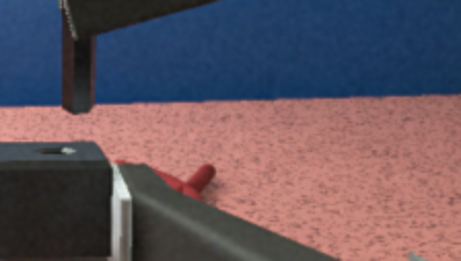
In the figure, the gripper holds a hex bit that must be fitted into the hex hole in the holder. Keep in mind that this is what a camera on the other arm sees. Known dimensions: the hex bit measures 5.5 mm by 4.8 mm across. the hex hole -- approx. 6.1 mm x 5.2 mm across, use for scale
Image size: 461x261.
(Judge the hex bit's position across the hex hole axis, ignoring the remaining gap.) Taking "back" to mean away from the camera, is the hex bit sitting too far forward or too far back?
too far forward

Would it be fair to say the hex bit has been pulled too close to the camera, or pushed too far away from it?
pulled

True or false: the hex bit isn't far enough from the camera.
True

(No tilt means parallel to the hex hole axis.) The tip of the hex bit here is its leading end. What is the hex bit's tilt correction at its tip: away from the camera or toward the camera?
The tip needs 19° toward the camera.

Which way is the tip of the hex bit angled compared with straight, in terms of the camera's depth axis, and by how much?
Away from the camera, 19°

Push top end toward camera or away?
away

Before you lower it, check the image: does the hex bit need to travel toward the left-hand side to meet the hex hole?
Yes

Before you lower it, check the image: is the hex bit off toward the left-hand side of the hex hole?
No

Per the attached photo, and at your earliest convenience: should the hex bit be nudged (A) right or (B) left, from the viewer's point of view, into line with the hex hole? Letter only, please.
B
